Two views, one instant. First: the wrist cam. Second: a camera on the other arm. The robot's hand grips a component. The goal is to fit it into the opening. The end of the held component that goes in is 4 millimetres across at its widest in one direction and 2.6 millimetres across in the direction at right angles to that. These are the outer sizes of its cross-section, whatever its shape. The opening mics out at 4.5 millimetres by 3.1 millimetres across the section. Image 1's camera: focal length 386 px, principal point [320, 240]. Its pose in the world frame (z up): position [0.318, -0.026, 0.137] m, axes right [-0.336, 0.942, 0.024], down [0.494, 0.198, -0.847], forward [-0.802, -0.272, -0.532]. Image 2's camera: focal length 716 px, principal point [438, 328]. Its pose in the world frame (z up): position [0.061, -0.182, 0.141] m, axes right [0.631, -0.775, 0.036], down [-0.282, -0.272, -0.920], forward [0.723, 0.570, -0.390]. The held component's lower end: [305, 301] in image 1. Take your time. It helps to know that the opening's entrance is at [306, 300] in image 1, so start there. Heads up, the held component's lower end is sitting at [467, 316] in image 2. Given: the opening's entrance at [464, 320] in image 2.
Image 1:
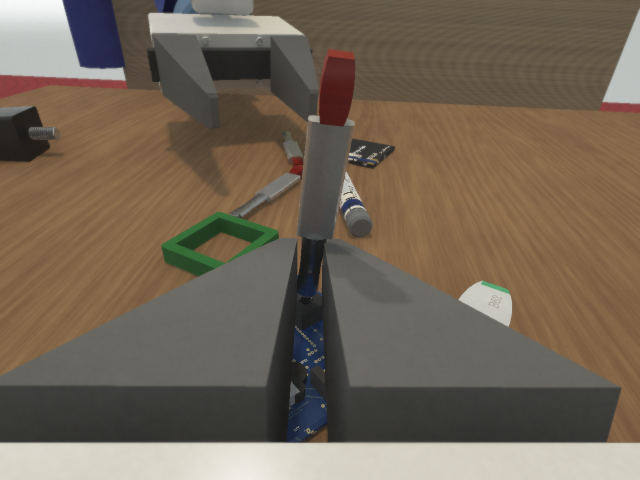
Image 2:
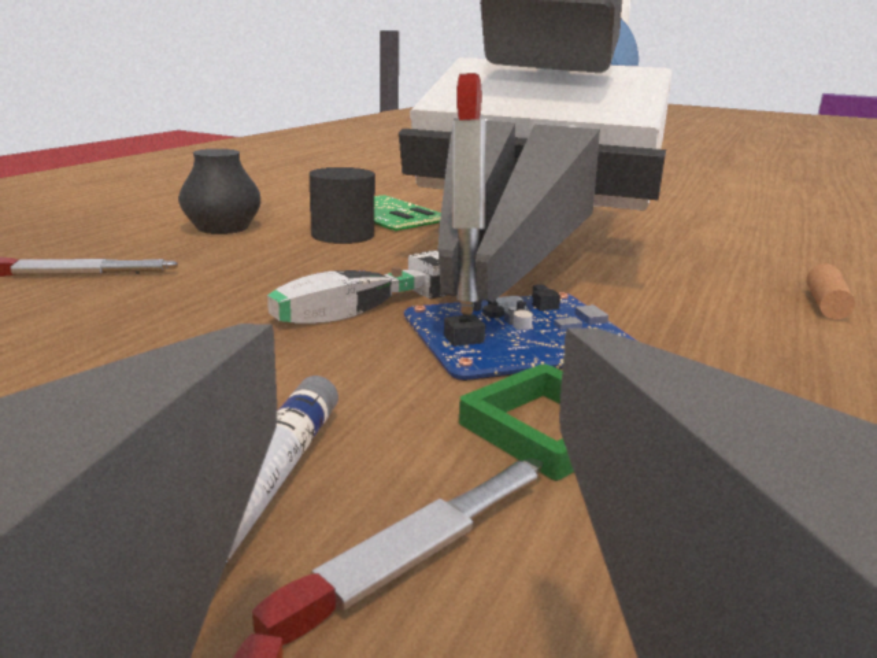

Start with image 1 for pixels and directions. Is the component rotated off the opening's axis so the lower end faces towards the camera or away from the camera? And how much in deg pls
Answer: away, 9°

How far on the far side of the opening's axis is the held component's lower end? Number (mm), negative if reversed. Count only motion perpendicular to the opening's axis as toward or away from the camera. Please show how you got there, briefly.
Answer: Image 1: lower end at [305, 301], opening at [306, 300]
Image 2: lower end at [467, 316], opening at [464, 320]
Let g be the gap along the axis, d the offset away from image 1's camera, and s the offset to the right in image 1
s ≈ -0.5 mm
In image 1 it looks -0.5 mm out along the axis: 0.75 g + 0.66 d = -0.5
In image 2 it looks 1.3 mm out along the axis: 0.93 g - 0.37 d + 0.1 s = 1.3
Solving: g = 0.8 mm, d = -1.7 mm
Answer: -1.7

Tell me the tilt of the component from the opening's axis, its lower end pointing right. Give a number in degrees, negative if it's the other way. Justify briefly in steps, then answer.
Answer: Lower end at [305, 301]
50 mm back along its center line: [325, 160]
If it were straight, that would be at [305, 145]
The difference has a component of 19.3 px right
At about 4.24 px/mm, that's 19.3 / 4.24 = 4.6 mm
Its top leans asin(4.6 / 50) = 5° that way, so its lower end points left
Answer: -5
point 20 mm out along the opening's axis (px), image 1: [306, 247]
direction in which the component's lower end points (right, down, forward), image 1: [-0.12, 0.75, 0.65]
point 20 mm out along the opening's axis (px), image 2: [468, 259]
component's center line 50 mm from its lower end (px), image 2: [468, 154]
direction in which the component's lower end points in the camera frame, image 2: [0.00, 0.98, 0.22]
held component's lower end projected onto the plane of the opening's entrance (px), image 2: [467, 318]
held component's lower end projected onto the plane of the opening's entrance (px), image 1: [305, 303]

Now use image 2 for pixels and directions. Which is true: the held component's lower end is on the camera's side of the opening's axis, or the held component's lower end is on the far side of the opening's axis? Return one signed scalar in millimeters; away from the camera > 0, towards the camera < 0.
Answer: 1.4
